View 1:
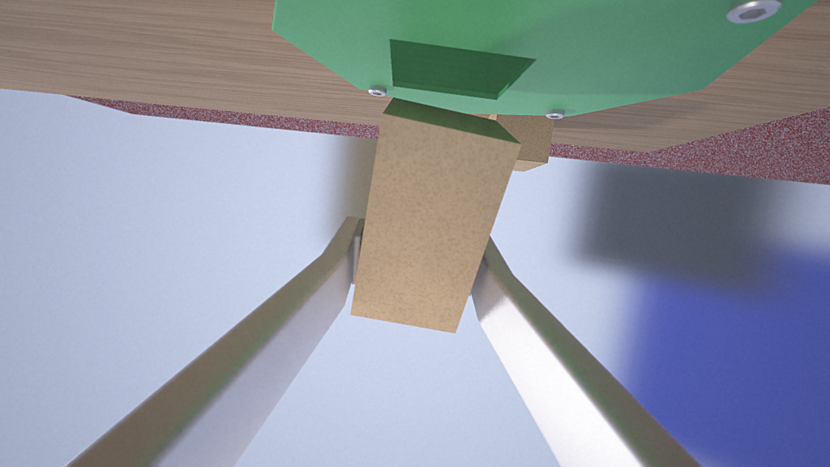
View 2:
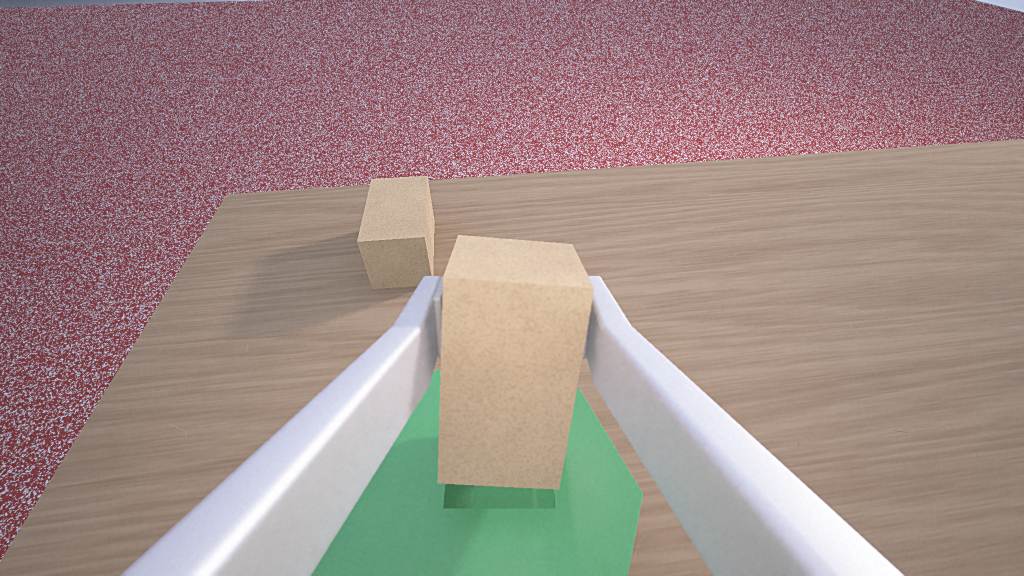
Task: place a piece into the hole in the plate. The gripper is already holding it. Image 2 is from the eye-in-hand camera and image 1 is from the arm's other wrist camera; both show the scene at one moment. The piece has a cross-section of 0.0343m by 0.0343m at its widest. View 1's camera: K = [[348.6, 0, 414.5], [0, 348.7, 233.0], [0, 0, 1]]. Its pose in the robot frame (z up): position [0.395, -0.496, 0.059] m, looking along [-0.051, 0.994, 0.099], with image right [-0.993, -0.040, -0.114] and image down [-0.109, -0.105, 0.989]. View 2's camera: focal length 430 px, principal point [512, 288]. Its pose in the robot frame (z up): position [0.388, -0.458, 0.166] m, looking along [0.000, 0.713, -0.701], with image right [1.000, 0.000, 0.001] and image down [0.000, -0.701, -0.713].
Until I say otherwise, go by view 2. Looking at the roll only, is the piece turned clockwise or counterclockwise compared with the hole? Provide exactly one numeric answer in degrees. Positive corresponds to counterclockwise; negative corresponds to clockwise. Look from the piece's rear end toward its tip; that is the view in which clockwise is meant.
0
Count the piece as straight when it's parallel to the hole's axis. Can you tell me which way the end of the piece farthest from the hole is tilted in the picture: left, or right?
Right
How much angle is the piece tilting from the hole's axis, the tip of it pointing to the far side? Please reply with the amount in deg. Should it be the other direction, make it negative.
-21
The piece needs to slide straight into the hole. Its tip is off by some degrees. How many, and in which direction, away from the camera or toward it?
21 degrees, toward the camera.
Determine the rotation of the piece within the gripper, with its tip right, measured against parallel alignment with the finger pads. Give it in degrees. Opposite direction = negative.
-5
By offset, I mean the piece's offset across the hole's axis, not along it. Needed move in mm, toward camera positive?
-2 mm
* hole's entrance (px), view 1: [453, 75]
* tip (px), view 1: [448, 117]
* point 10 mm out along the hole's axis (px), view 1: [448, 111]
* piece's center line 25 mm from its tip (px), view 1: [428, 198]
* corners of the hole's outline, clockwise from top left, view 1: [389, 38], [537, 59], [496, 100], [392, 86]
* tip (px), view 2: [499, 442]
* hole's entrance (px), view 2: [500, 453]
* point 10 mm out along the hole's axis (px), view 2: [499, 440]
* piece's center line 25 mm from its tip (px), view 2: [505, 376]
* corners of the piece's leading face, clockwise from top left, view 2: [451, 404], [547, 410], [559, 489], [437, 483]
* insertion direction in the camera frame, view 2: [0.00, 0.71, 0.70]
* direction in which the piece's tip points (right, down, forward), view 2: [-0.09, 0.92, 0.39]
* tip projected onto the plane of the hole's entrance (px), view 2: [500, 459]
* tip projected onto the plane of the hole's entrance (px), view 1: [453, 72]
